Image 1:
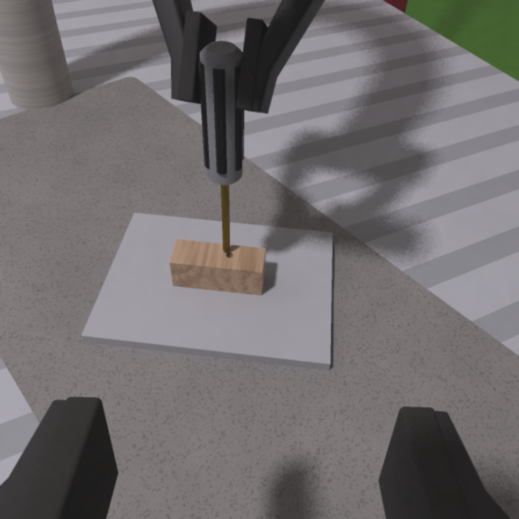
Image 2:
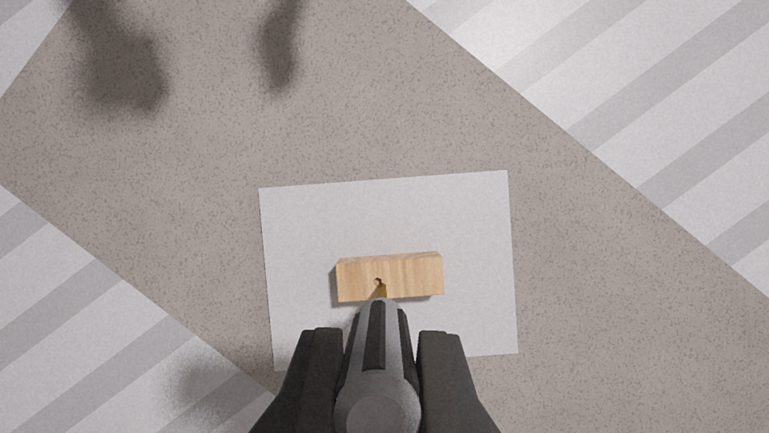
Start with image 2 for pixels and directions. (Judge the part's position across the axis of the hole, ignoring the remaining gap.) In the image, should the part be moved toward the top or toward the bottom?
Top
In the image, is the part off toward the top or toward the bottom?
Bottom
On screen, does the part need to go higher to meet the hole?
Yes
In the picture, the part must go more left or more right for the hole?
More left
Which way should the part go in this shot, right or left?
It should go left.
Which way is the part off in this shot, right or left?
It's off to the right.
